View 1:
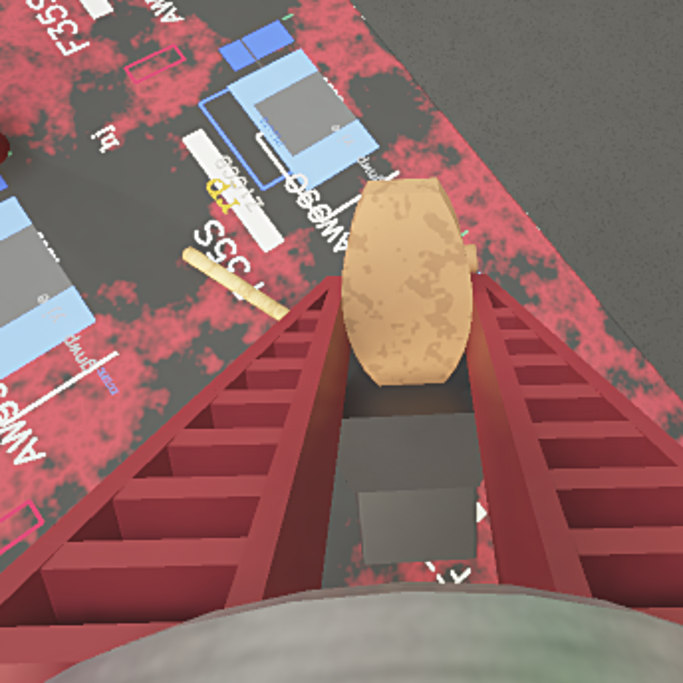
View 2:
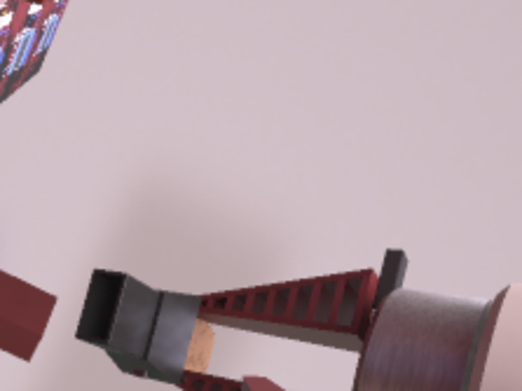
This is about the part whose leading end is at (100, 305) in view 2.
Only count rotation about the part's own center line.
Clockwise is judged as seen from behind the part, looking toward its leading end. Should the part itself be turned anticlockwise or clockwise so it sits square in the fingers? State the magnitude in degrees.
0.0 degrees
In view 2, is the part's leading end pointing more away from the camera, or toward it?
Toward
